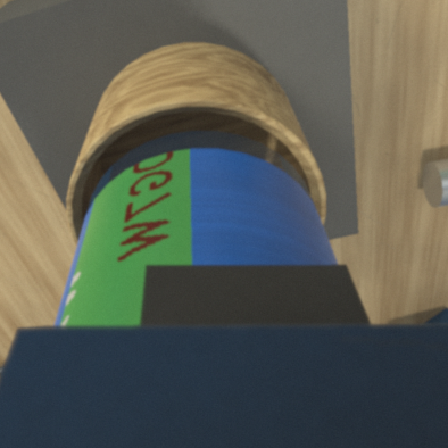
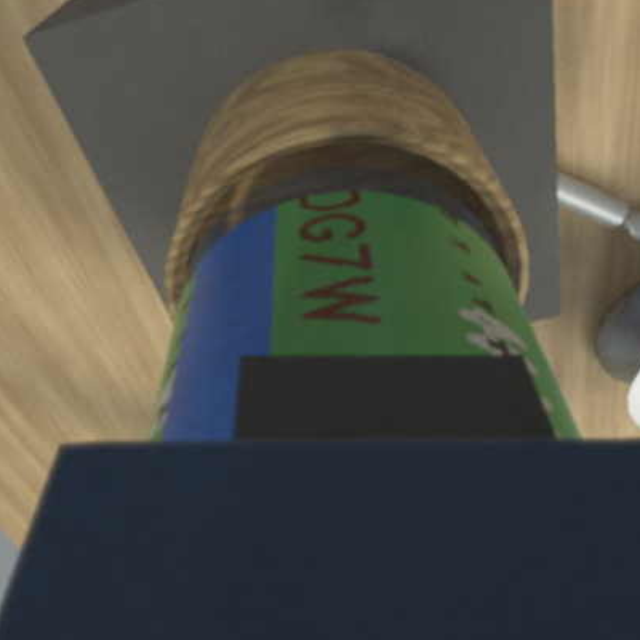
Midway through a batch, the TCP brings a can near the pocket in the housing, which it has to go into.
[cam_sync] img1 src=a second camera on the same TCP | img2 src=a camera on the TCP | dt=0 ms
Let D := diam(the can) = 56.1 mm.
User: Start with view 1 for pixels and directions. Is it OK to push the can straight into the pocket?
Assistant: Yes. It's lined up and straight, so guide it straight in.
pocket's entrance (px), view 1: (197, 225)
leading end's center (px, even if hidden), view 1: (200, 231)
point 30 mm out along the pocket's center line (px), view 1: (199, 314)
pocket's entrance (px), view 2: (347, 303)
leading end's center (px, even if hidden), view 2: (342, 308)
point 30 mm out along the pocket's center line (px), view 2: (360, 425)
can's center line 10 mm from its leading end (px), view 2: (346, 344)
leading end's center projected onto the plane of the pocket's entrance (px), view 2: (342, 301)
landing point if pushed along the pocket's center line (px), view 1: (200, 226)
